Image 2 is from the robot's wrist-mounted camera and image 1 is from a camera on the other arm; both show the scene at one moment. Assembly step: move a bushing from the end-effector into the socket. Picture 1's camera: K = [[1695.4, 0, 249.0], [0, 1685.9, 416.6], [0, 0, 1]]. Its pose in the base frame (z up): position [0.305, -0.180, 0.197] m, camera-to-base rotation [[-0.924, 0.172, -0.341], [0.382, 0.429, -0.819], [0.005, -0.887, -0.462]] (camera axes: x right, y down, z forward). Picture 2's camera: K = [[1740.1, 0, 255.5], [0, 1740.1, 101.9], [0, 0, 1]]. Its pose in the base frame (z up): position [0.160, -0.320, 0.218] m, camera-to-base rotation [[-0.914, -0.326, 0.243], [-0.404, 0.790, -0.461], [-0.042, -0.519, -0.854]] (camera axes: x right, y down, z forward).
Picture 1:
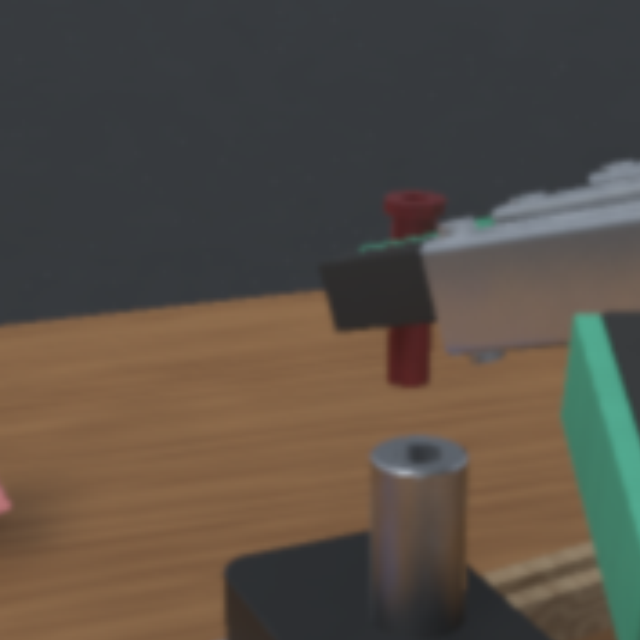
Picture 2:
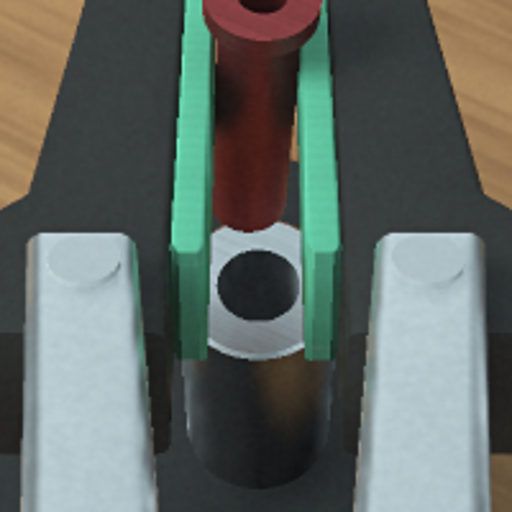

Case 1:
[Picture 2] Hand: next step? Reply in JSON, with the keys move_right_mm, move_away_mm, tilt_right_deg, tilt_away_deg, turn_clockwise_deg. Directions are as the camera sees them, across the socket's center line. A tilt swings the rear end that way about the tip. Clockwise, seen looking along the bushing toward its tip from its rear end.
{"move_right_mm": 0.9, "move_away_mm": -1.6, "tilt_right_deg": -2, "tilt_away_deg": 0, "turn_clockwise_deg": 0}
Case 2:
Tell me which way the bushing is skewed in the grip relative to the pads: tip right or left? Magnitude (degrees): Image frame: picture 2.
2° left
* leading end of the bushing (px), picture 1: (407, 380)
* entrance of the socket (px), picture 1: (419, 453)
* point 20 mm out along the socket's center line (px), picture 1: (420, 330)
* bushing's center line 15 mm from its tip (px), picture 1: (411, 285)
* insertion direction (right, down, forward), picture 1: [0.03, 0.92, 0.38]
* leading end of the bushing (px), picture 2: (247, 200)
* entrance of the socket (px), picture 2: (258, 285)
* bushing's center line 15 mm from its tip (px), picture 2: (255, 98)
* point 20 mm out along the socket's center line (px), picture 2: (258, 162)
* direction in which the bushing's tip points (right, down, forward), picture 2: [-0.04, 0.59, 0.81]
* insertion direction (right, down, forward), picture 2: [0.00, 0.59, 0.81]
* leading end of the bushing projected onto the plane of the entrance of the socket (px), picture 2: (248, 270)
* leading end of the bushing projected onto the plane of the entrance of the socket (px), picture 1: (407, 452)
